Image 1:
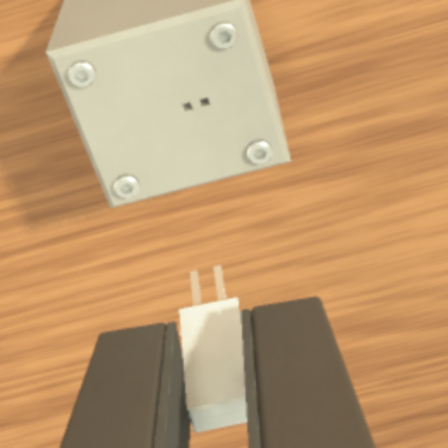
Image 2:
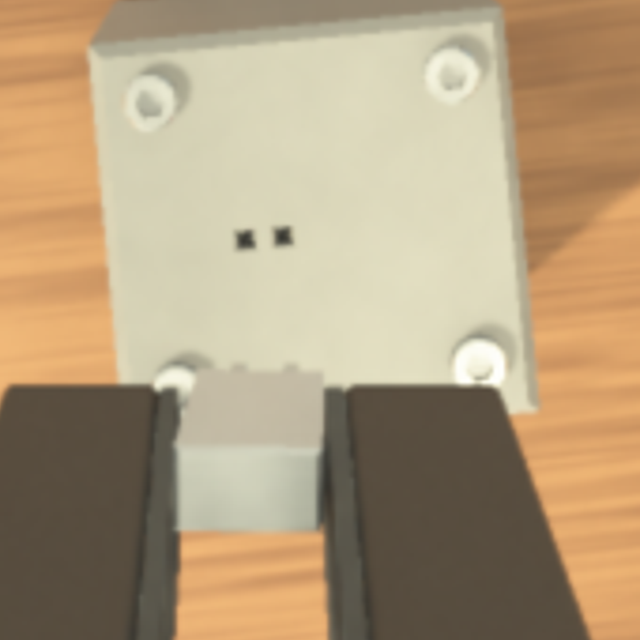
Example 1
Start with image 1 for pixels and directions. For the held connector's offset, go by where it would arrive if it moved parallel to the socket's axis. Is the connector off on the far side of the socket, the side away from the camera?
Yes

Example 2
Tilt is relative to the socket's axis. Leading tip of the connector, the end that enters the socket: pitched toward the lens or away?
Toward the lens

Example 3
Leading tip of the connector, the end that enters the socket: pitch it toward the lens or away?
Away

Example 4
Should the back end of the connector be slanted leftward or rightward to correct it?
It should be slanted leftward.

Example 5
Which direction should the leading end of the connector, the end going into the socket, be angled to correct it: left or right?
right

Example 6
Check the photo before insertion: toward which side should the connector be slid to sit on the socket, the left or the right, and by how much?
The left, 0.7 mm

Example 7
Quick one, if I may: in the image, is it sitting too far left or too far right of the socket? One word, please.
right
